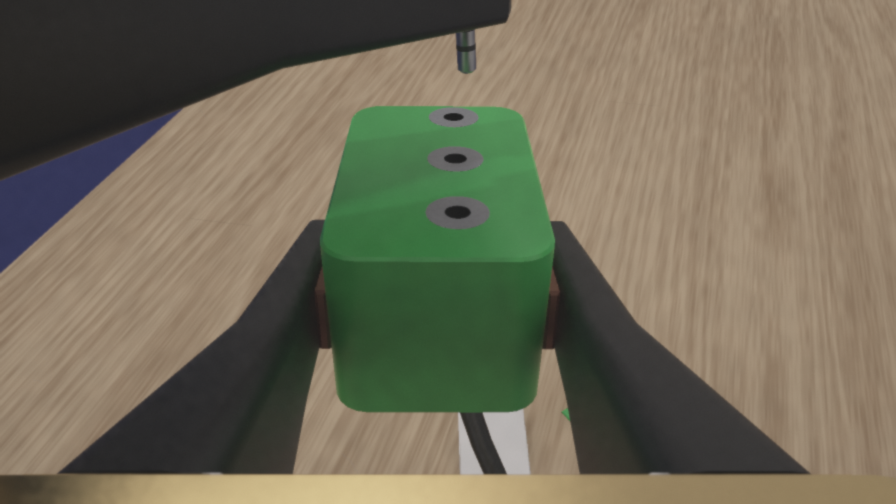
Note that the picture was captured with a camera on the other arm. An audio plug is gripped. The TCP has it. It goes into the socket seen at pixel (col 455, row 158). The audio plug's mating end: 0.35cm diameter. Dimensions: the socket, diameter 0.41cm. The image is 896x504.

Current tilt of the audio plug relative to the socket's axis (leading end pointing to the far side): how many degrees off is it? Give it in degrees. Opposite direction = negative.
2

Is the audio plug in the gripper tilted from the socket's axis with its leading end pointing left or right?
right

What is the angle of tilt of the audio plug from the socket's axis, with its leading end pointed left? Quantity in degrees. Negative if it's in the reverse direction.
-4

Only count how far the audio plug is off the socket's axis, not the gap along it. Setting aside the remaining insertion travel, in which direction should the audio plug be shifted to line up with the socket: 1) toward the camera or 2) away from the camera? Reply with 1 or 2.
1

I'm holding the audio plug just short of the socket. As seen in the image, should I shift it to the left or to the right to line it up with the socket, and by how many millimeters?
To the left, 1.7 mm

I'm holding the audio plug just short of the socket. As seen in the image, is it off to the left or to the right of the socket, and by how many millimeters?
To the right, 1.7 mm
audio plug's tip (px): (467, 71)
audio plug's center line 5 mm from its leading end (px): (465, 44)
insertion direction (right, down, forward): [-0.01, 0.83, 0.56]

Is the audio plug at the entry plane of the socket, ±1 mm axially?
no
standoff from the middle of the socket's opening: 11.3 mm
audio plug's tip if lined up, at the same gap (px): (456, 97)
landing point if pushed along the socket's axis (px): (465, 129)
